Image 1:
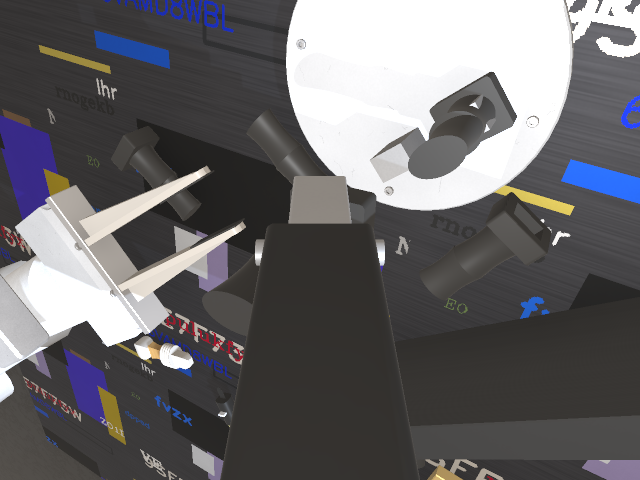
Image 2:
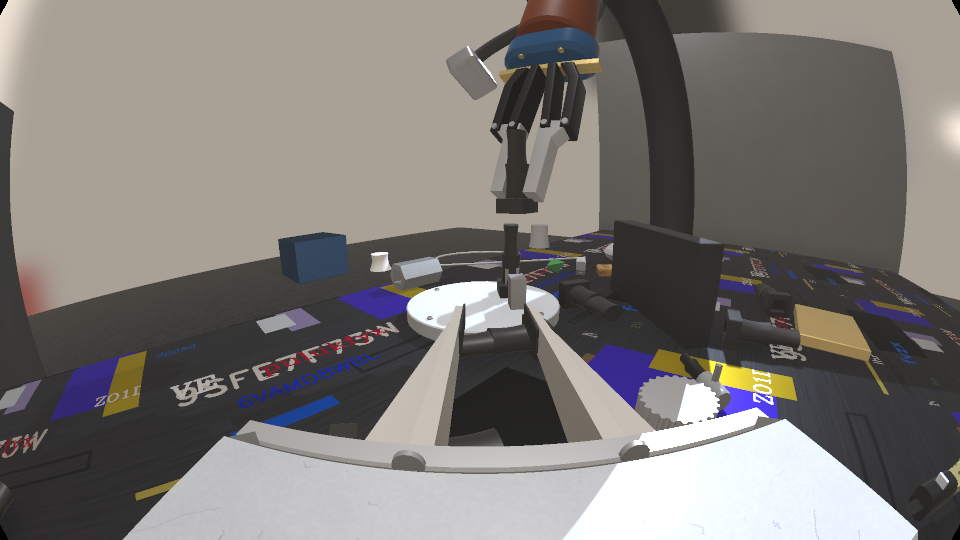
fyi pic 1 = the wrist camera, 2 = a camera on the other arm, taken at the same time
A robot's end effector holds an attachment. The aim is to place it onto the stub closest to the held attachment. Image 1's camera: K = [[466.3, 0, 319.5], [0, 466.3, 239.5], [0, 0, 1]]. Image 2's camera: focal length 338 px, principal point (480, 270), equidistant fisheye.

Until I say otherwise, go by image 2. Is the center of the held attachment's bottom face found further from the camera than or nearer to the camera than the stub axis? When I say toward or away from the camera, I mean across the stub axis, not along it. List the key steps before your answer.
Image 2: leading end at (517, 212), stub at (517, 276)
Image 1: leading end at (338, 213), stub at (391, 163)
Let g be the gap along the axis, d the offset away from image 2's camera, and s the offset to the right in image 2
s ≈ 0.3 mm
In image 2 it looks 42.3 mm out along the axis: 0.97 g + 0.25 d = 42.3
In image 1 it looks 22.3 mm out along the axis: 0.47 g - 0.8 d + 0.37 s = 22.3
Solving: g = 44.1 mm, d = -1.8 mm
=> Nearer
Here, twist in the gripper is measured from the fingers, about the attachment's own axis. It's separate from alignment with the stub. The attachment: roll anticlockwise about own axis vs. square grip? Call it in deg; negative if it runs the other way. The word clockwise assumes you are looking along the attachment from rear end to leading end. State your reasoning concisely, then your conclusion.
Across its leading end, its midline runs from (504, 212) to (531, 213)
Square in the fingers, that would run from (504, 212) to (531, 213)
So it's rolled about 0°
=> 0
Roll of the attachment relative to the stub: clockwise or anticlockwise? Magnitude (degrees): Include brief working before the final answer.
Across its leading end, its midline runs from (504, 212) to (531, 213)
Matched to the stub, that would run from (502, 212) to (532, 212)
So it's rolled about 38° clockwise
=> Clockwise, 38 degrees
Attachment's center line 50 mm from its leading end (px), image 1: (247, 302)
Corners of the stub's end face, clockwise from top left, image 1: (369, 160), (400, 143), (414, 167), (383, 183)
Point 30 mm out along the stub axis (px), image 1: (361, 193)
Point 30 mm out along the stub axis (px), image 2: (517, 233)
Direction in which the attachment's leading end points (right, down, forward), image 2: [0.02, 0.97, 0.23]
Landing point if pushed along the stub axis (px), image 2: (517, 277)
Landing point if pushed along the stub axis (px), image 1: (387, 165)
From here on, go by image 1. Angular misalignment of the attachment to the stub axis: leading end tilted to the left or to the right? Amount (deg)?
0 degrees
